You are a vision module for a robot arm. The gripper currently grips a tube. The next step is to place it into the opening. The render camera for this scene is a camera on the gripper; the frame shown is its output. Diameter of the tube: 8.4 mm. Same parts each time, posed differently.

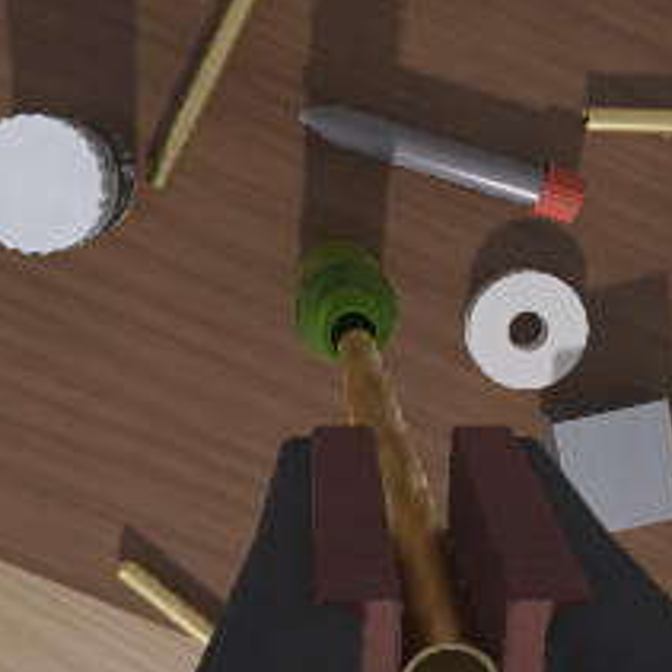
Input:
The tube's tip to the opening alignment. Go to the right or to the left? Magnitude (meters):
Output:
0.000 m
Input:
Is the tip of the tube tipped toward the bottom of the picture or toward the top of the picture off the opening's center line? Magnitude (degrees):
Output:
0°
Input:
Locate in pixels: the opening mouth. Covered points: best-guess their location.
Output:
[353, 334]
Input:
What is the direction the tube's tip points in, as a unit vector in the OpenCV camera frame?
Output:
[0.00, -0.18, 0.98]

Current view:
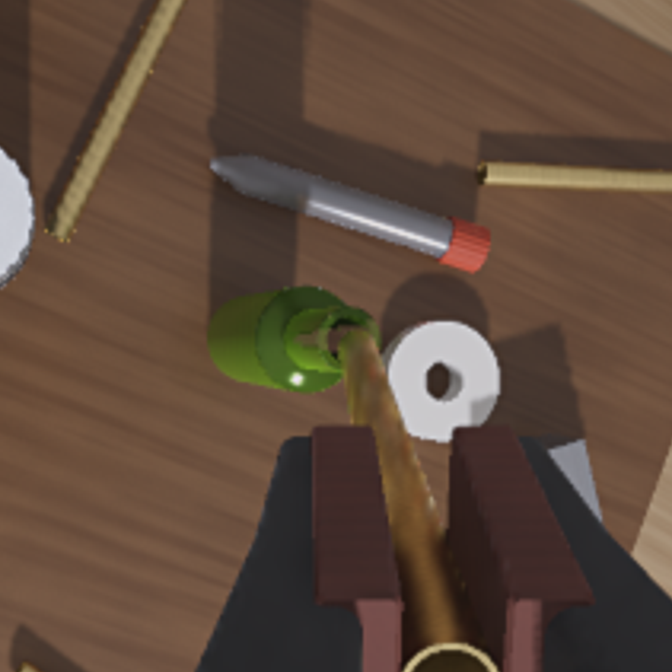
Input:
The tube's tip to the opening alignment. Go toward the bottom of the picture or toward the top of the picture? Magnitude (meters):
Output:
Up, 0.002 m
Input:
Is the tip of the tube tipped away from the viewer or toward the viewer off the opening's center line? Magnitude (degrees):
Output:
Away, 15°
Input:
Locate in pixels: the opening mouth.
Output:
[349, 339]
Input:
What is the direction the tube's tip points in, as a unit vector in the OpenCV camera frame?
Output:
[0.00, -0.18, 0.98]

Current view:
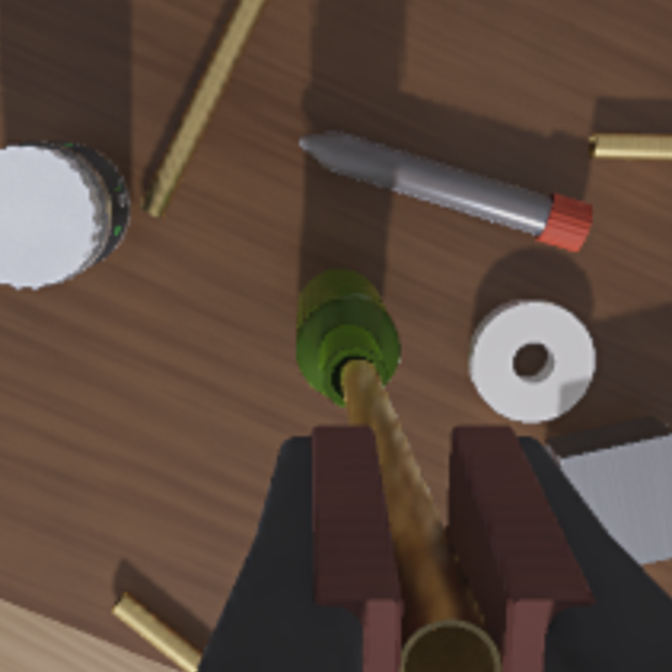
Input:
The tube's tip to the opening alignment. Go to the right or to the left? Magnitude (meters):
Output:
Left, 0.001 m
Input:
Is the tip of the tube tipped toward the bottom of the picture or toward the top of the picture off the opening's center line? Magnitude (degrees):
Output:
Down, 3°
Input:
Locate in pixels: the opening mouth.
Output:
[354, 378]
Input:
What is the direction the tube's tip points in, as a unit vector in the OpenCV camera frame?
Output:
[0.00, -0.13, 0.99]

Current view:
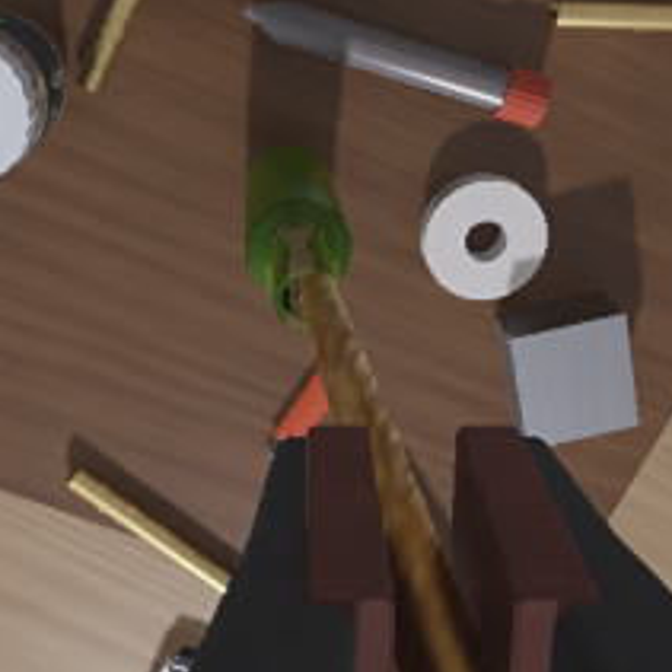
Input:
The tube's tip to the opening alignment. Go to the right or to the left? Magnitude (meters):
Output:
Left, 0.003 m
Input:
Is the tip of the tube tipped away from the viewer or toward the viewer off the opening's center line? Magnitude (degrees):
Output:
Away, 5°
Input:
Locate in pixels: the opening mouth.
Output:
[306, 298]
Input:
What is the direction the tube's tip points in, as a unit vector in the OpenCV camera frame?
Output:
[-0.06, -0.28, 0.96]

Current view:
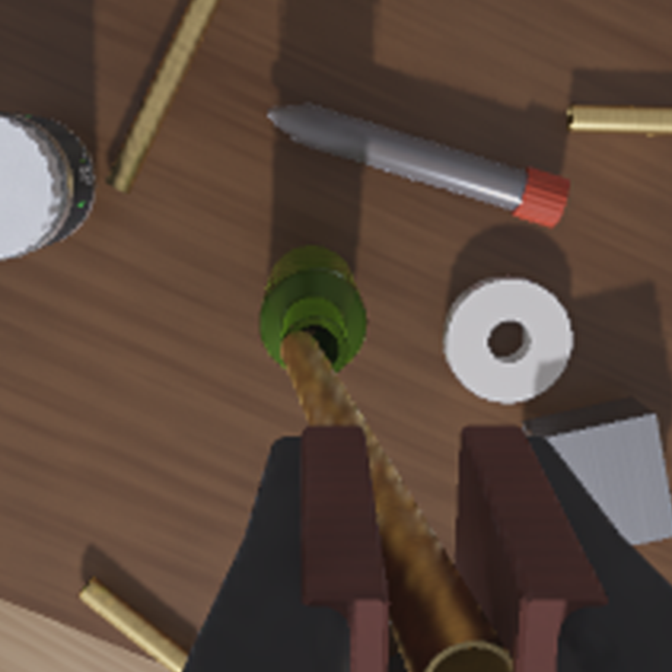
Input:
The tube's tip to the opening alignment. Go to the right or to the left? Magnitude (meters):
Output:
Right, 0.003 m
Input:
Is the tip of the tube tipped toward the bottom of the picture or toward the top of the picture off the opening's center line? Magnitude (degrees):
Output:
0°
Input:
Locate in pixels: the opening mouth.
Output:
[314, 349]
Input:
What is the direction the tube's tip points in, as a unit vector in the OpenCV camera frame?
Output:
[-0.09, -0.18, 0.98]

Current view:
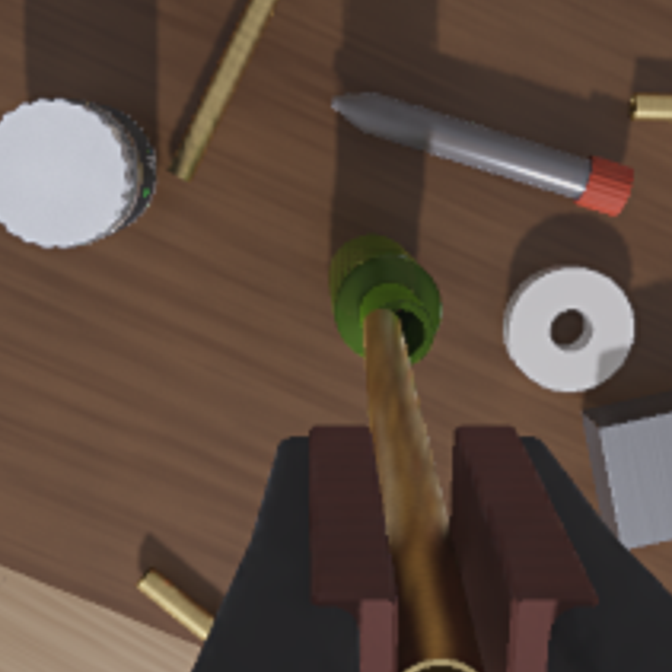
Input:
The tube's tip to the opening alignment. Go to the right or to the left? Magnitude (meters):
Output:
Right, 0.004 m
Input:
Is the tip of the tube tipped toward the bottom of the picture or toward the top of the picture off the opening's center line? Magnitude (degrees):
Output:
Up, 2°
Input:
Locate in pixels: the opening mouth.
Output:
[400, 333]
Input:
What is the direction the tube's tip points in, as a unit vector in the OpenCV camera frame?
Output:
[0.04, -0.22, 0.98]

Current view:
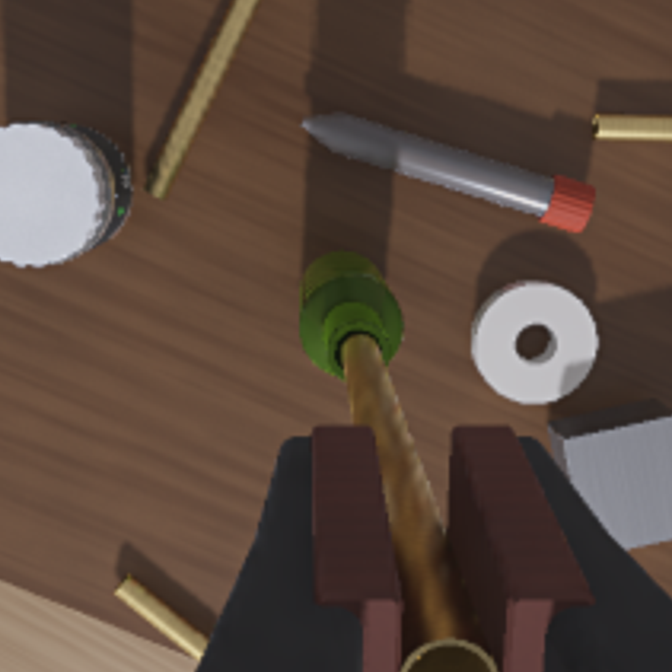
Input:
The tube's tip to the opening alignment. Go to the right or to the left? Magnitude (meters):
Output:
0.000 m
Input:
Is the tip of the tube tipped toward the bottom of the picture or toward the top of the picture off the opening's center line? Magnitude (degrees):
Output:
Down, 1°
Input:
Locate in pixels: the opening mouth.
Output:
[358, 352]
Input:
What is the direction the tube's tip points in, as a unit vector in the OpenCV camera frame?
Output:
[0.01, -0.17, 0.99]
